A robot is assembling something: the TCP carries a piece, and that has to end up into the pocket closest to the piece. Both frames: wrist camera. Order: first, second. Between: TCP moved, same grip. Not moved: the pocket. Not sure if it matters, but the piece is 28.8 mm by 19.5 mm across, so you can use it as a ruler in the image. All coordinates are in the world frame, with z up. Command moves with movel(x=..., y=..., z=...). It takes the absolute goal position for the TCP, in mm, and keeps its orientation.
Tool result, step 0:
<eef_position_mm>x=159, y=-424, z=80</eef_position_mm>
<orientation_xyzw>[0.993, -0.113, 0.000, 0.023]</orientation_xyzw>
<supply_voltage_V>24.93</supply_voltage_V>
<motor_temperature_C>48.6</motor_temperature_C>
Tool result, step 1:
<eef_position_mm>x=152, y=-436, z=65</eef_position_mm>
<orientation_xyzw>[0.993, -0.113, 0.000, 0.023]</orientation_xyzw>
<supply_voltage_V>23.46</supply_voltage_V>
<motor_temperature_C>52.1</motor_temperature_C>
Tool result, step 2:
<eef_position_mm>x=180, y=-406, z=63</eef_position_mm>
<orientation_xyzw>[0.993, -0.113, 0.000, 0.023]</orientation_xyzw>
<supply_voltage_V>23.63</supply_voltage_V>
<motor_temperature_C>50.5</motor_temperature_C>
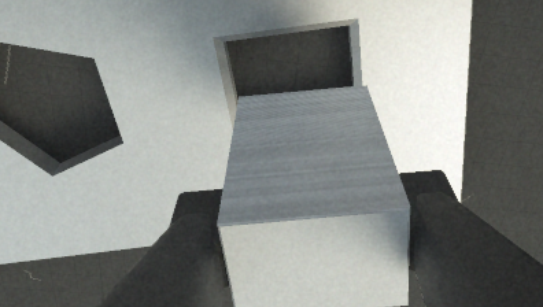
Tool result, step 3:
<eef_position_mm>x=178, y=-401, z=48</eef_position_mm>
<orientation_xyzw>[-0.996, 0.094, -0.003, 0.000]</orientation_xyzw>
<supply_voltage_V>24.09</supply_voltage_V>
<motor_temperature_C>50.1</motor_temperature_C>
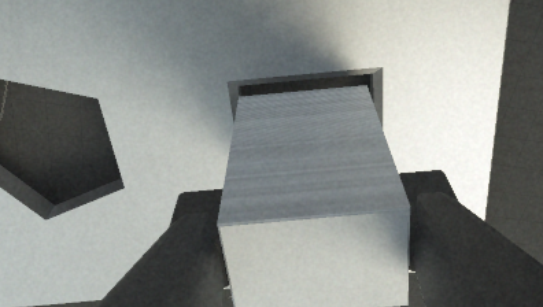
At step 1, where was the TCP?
x=152, y=-436, z=65

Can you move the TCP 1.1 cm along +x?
movel(x=189, y=-401, z=48)
